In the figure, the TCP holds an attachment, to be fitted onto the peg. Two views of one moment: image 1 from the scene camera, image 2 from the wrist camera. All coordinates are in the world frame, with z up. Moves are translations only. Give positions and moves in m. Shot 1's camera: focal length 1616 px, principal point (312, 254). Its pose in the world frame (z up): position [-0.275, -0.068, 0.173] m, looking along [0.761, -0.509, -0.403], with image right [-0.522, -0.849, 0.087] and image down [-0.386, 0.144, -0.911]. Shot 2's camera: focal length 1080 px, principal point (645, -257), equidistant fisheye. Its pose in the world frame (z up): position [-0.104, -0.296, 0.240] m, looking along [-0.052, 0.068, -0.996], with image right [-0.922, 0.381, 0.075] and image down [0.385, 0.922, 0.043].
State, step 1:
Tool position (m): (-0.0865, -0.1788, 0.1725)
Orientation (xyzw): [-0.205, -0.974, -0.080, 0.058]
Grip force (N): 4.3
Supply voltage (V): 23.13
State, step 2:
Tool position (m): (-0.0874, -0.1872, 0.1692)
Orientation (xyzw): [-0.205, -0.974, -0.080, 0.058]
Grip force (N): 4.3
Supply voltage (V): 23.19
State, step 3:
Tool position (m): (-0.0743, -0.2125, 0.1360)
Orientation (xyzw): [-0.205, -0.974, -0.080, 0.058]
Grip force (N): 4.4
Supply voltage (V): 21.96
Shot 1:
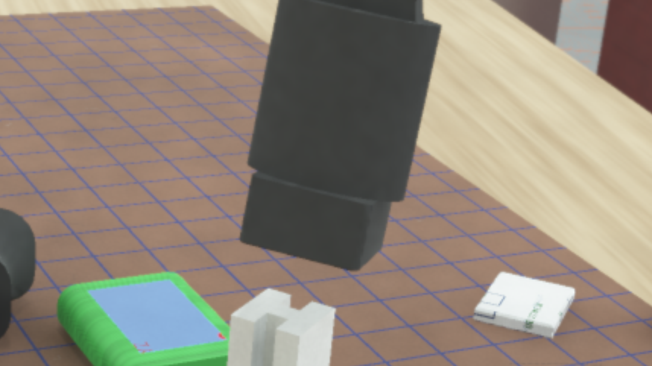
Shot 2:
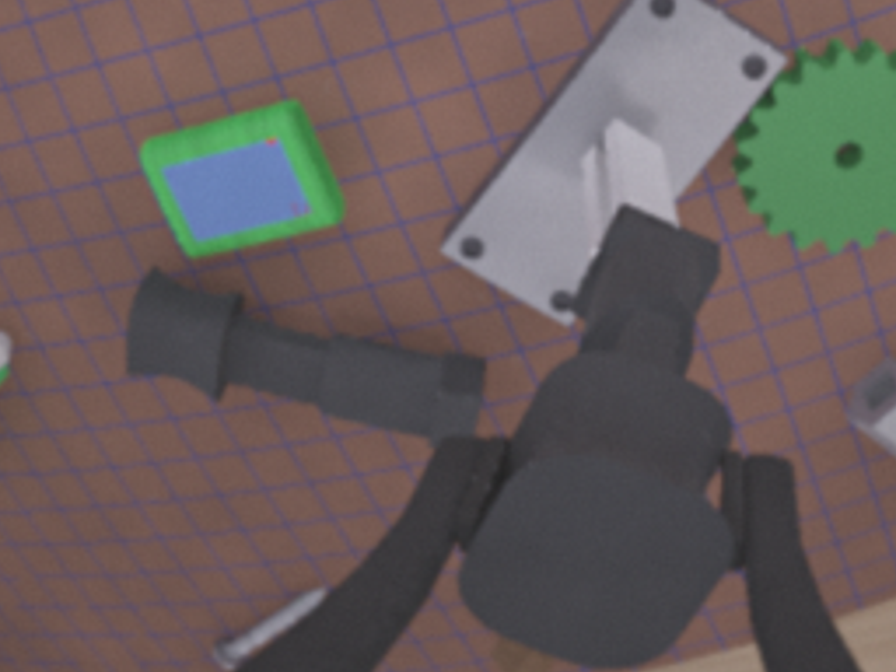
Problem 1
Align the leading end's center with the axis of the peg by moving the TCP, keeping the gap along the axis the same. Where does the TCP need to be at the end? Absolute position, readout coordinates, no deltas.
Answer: (-0.0716, -0.2100, 0.1360)
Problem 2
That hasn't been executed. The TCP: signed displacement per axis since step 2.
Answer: (0.0131, -0.0253, -0.0332)
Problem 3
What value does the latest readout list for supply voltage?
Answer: 21.96 V
